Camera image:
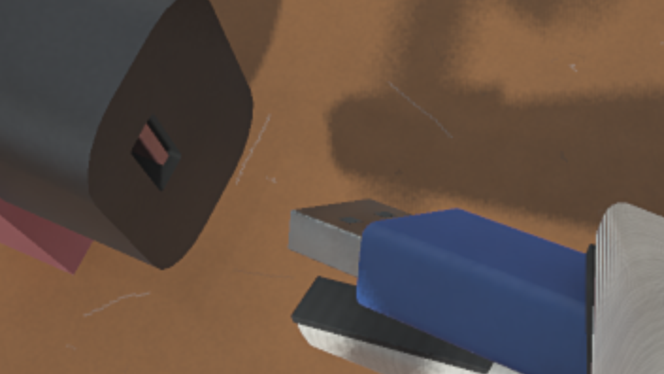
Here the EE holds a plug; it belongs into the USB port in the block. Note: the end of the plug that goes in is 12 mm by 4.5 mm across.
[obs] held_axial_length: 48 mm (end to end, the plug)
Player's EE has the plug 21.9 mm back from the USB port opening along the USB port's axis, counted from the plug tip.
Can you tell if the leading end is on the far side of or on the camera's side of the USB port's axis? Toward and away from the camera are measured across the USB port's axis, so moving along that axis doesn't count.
Camera's side
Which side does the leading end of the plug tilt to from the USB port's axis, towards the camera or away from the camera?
Away
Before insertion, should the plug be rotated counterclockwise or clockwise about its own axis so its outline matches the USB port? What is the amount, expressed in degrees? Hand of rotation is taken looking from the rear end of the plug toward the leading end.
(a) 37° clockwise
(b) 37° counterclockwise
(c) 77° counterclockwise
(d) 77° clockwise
a
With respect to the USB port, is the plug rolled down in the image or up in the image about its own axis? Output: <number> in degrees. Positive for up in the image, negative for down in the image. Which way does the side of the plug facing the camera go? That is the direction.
-37
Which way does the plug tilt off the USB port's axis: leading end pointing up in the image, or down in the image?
Down
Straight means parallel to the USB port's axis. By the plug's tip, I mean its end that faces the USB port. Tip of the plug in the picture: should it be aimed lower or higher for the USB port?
higher
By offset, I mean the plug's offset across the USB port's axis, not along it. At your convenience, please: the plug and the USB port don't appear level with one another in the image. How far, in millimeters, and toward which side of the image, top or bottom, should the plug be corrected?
Toward the bottom, 0.7 mm
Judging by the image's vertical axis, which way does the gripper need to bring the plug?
Down
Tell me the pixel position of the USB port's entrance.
[157, 154]
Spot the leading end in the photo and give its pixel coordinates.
[329, 222]
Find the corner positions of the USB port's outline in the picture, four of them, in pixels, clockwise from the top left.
[152, 111], [182, 155], [161, 193], [129, 152]
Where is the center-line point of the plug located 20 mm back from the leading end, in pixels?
[465, 276]
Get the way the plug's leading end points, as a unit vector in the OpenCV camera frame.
[-0.81, -0.33, 0.48]
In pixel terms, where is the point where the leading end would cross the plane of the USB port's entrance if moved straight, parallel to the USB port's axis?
[148, 143]
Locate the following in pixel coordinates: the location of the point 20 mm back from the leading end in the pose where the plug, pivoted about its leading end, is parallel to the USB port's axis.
[494, 295]
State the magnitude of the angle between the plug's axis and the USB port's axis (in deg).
29
